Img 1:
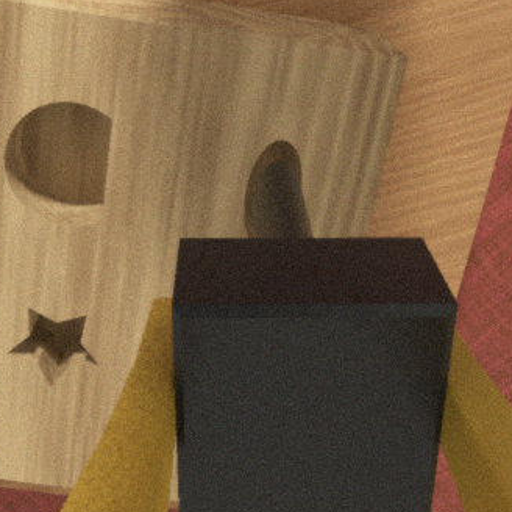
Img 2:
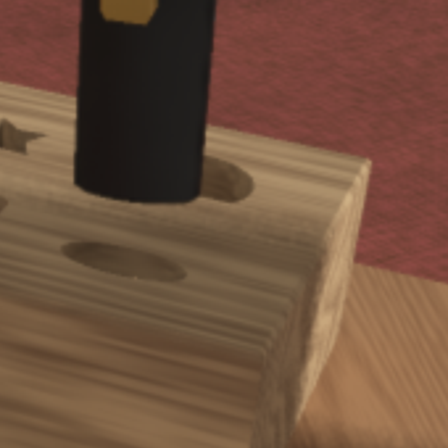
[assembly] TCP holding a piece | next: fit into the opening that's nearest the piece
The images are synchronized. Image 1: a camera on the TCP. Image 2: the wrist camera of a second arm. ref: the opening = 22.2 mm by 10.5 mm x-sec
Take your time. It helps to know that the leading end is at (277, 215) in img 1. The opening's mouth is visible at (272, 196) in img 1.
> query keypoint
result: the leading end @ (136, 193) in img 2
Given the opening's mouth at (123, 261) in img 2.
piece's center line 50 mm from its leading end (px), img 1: (302, 378)
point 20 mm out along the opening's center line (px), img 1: (278, 235)
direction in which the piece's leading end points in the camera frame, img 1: [-0.01, -0.42, 0.91]
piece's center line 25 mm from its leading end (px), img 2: (145, 46)
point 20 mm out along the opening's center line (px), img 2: (135, 150)
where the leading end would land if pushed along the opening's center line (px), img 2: (128, 262)
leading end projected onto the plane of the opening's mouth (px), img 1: (274, 192)

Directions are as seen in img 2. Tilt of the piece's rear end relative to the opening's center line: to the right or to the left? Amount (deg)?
left, 3 degrees

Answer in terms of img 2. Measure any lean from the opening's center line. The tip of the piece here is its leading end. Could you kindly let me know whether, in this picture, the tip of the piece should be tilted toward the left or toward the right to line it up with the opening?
The tip should be tilted toward the left.

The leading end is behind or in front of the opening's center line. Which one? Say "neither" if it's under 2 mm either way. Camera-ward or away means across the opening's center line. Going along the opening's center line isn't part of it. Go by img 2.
neither

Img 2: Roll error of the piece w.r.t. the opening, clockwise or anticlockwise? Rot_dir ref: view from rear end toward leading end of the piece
anticlockwise

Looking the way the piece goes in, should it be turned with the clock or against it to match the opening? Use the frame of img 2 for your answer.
With it

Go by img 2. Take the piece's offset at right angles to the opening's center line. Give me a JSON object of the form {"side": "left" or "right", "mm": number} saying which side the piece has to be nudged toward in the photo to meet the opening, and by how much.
{"side": "left", "mm": 0.8}

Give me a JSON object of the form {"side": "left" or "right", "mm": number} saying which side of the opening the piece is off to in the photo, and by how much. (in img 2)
{"side": "right", "mm": 0.8}
